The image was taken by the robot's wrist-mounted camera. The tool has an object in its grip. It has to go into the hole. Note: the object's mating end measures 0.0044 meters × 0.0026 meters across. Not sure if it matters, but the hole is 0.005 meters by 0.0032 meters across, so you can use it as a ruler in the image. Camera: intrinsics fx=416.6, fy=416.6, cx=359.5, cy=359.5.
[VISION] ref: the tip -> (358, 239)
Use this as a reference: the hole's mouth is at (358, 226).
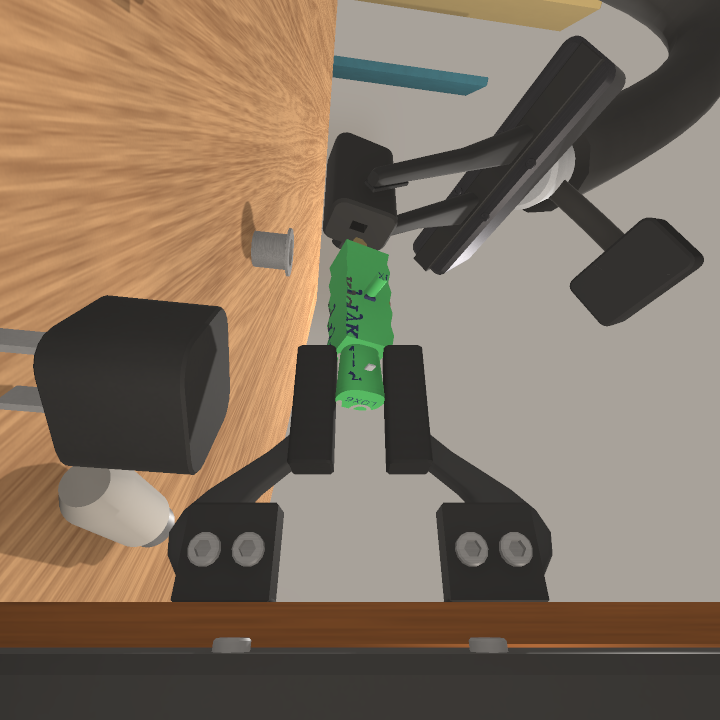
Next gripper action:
Roll the object 3.6 deg counterclockwise, as seen from its rear end. Then slide it straight in.

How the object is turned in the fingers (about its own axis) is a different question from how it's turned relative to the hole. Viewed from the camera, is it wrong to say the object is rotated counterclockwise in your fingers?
Yes

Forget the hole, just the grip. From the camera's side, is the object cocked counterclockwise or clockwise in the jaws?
clockwise

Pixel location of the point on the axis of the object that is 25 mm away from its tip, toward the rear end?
(359, 304)

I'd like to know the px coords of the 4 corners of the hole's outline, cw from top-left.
(352, 220), (367, 225), (363, 233), (349, 228)

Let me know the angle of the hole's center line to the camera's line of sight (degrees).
40.2

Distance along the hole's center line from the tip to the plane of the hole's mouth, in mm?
5.7 mm

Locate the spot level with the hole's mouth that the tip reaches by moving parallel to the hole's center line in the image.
(358, 226)

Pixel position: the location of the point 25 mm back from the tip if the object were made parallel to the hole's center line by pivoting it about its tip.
(358, 303)
